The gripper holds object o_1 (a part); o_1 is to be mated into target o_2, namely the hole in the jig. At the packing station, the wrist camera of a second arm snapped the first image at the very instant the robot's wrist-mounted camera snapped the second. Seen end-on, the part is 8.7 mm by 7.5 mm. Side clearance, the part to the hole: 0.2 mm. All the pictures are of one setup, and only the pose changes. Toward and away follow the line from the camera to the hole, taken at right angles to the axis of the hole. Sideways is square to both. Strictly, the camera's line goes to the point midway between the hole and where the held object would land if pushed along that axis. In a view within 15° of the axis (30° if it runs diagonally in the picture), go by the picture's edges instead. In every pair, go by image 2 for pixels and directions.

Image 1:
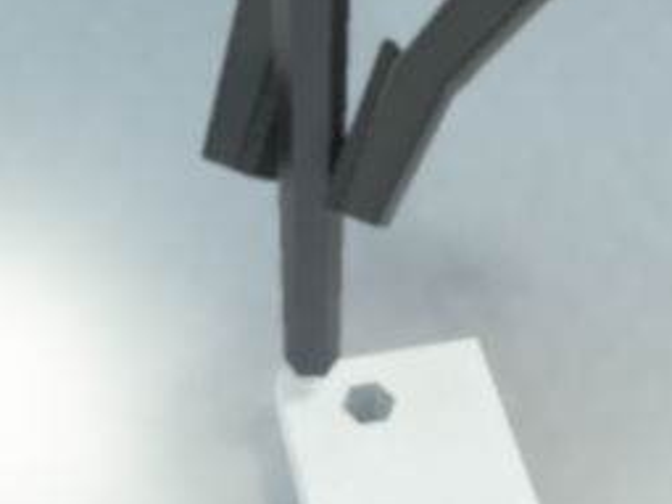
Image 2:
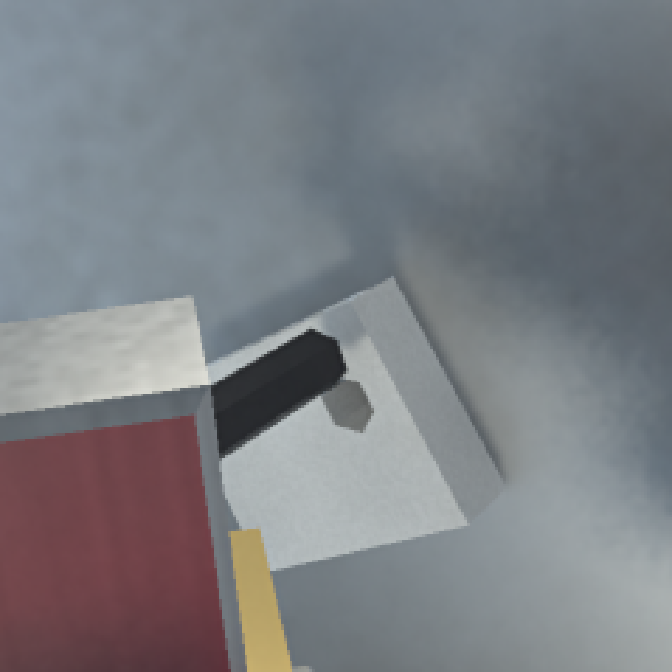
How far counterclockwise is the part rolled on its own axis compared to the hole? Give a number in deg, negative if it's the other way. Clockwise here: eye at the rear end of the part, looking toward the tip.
-13
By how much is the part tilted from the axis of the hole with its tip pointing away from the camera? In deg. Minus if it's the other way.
0
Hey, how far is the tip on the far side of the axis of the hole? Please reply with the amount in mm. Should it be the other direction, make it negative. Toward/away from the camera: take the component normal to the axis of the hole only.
-7
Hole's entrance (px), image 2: (347, 404)
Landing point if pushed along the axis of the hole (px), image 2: (347, 342)
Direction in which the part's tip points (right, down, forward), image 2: [0.68, -0.21, 0.71]

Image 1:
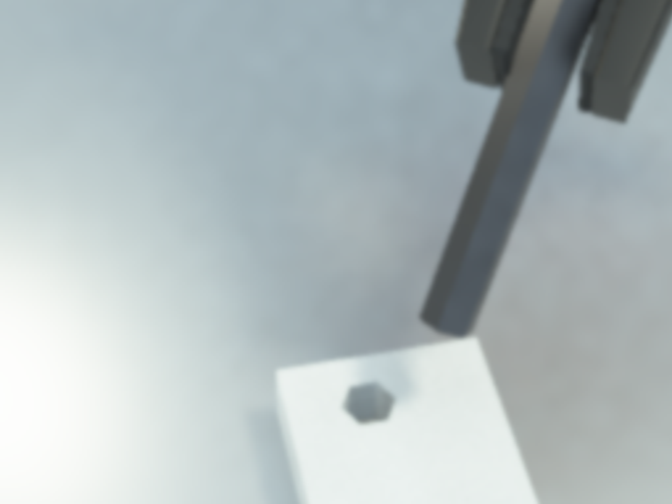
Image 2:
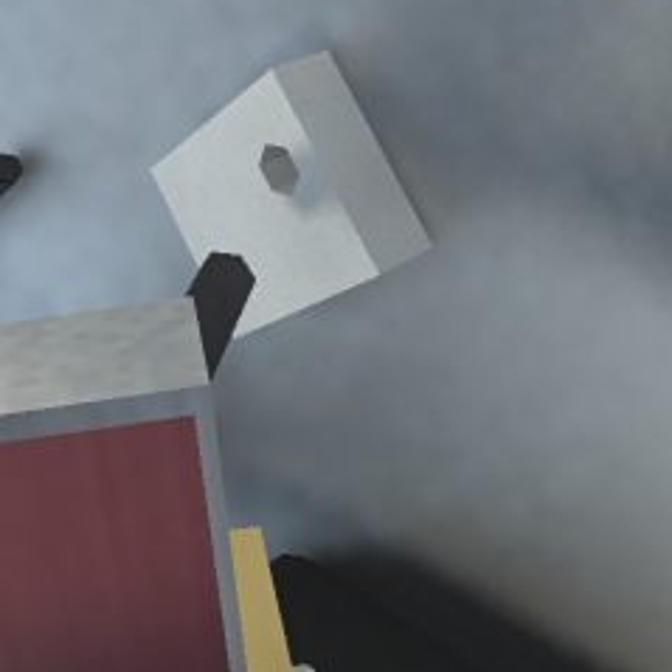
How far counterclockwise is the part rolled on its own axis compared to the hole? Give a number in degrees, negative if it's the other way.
-12
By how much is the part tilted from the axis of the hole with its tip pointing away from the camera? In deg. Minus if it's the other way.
27
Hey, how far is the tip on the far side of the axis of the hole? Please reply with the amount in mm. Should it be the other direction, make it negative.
0
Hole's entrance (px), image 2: (278, 170)
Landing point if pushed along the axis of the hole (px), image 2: (309, 234)
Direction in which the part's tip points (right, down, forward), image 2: [0.32, -0.45, 0.83]

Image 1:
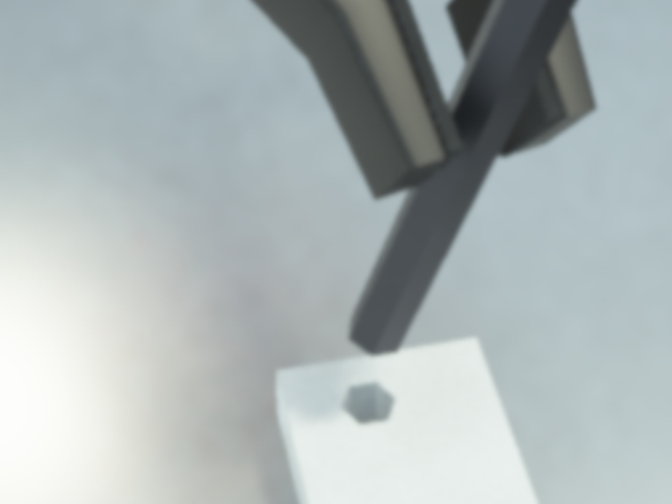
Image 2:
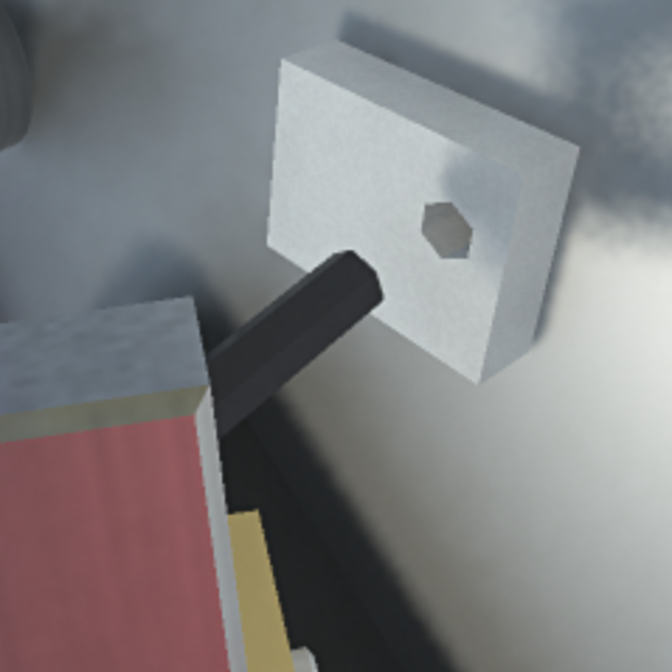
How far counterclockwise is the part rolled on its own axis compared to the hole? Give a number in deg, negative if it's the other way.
12
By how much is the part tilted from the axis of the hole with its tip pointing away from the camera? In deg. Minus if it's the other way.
-13
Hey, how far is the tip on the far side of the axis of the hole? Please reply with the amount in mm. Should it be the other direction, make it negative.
0
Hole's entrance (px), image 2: (446, 230)
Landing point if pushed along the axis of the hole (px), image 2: (445, 230)
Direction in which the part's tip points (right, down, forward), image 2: [0.77, -0.53, 0.37]

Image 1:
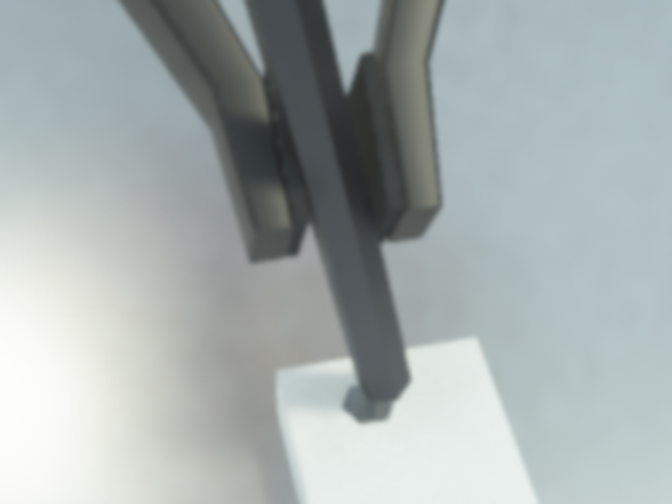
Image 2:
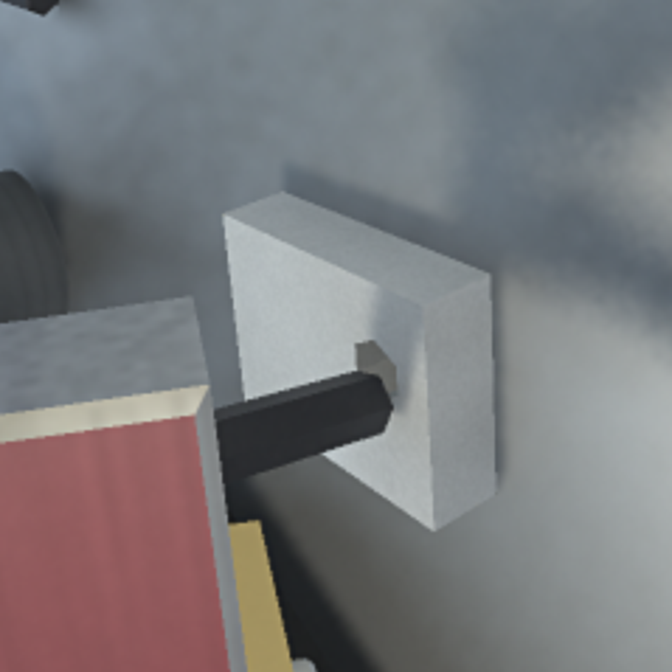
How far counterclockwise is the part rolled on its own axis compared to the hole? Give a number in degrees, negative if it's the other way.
-16
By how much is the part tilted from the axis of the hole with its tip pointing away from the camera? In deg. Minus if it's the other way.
9
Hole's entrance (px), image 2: (375, 369)
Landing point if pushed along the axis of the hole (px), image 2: (385, 394)
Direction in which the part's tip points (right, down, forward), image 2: [0.84, -0.09, 0.54]

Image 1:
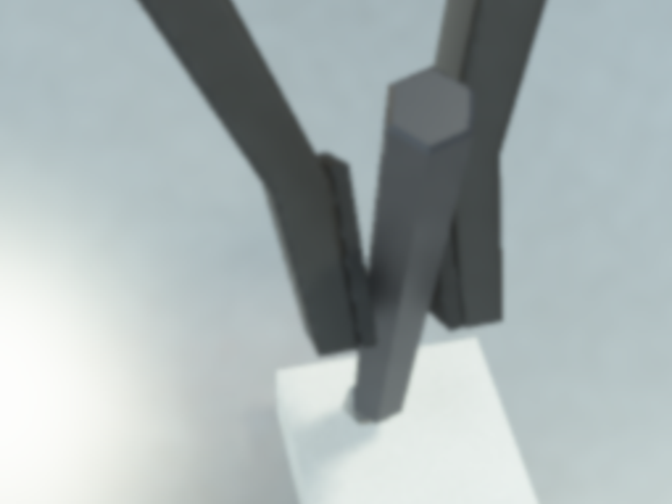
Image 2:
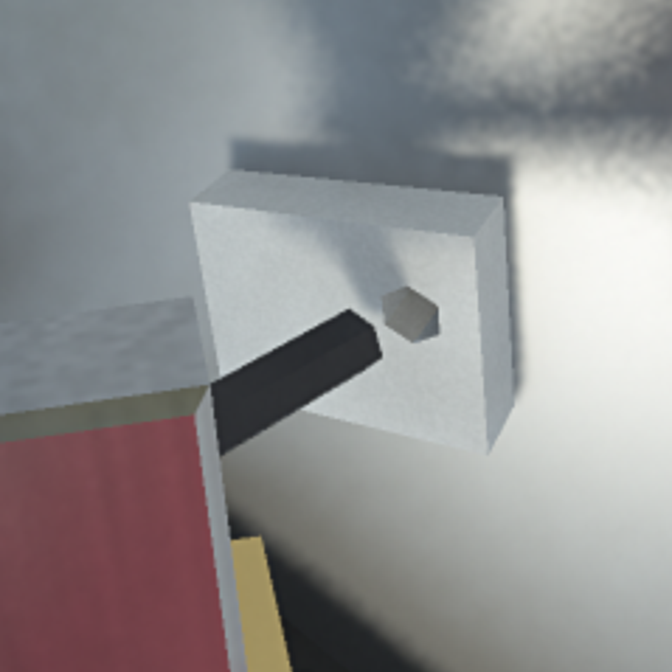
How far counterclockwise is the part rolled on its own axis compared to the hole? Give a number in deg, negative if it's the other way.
15
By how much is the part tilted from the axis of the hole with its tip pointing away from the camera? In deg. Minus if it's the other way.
-8
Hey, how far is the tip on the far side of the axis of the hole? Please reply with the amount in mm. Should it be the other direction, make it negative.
2
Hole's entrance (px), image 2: (410, 315)
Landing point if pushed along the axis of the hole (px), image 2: (381, 311)
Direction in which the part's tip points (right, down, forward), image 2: [0.79, -0.30, 0.53]

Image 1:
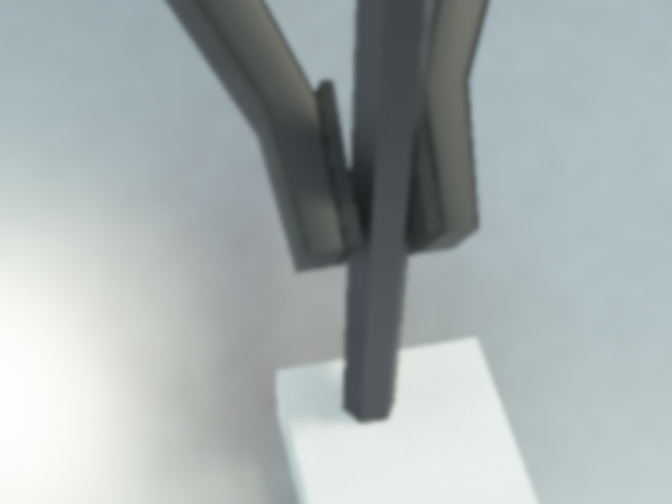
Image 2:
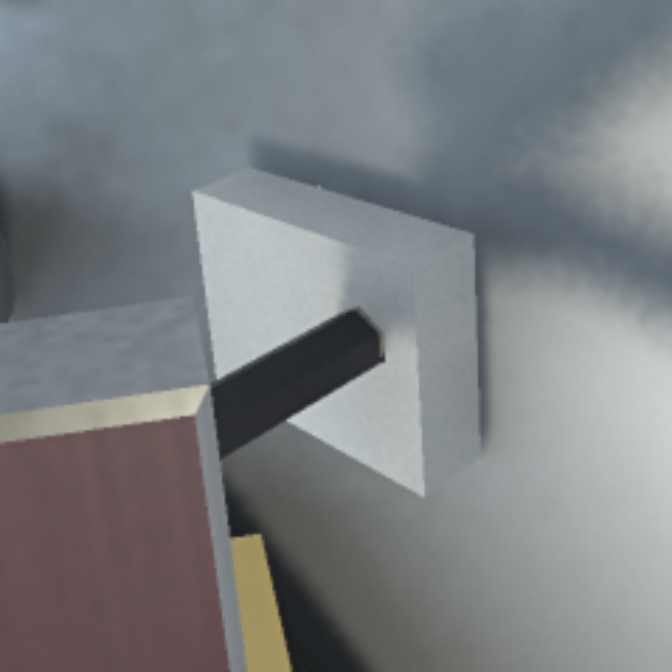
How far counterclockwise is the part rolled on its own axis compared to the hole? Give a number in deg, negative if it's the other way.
0
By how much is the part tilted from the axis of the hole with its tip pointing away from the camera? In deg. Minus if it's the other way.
0
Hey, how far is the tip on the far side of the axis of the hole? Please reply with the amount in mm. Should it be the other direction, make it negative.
0
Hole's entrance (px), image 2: (361, 337)
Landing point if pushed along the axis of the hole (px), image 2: (361, 337)
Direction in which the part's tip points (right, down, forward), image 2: [0.79, -0.30, 0.53]
